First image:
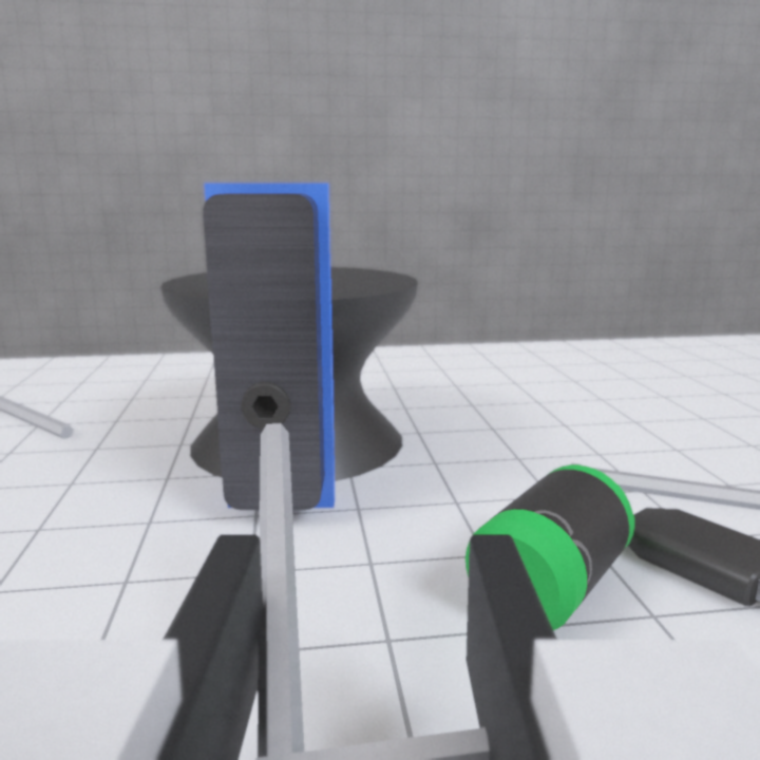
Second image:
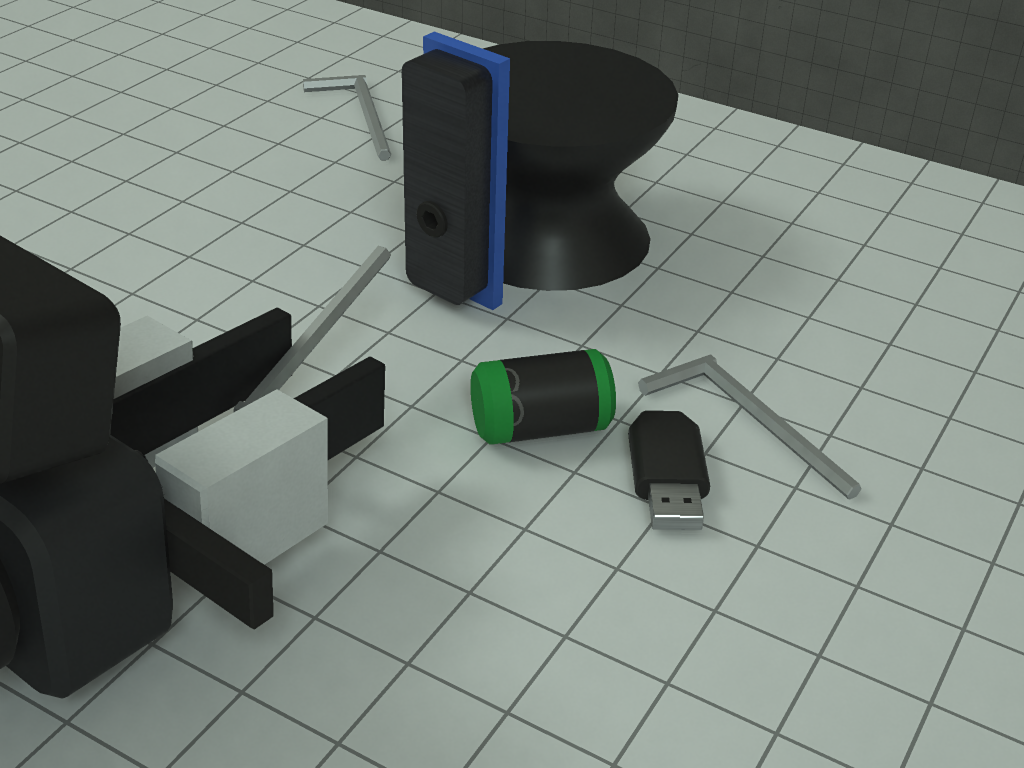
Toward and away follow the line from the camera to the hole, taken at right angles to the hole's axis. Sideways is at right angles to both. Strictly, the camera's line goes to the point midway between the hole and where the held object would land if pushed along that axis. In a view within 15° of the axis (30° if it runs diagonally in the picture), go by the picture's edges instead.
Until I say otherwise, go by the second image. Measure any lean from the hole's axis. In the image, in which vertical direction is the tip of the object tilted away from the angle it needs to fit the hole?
Up
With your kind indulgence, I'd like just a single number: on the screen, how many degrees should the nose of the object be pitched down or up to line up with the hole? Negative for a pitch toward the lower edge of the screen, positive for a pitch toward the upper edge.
-16°
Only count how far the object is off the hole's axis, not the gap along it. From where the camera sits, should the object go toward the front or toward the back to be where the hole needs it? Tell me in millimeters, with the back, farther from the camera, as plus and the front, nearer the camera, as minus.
+7 mm
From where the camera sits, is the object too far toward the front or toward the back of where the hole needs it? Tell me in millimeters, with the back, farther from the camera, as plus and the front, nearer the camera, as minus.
-7 mm
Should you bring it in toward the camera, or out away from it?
Out away from it
